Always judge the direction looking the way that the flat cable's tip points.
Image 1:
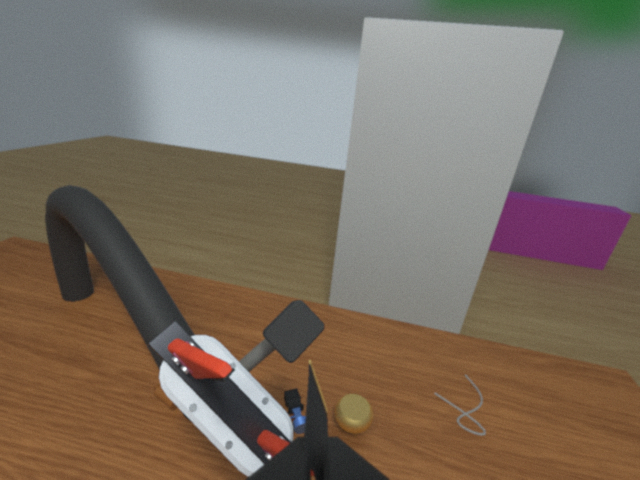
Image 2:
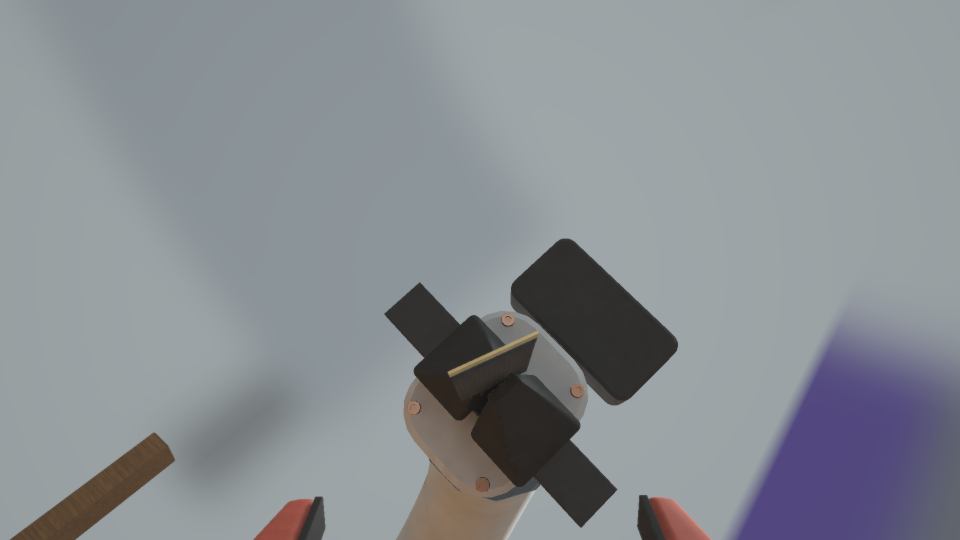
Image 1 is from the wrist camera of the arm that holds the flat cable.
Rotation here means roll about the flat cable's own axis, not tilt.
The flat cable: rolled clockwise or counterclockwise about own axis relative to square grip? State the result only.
counterclockwise
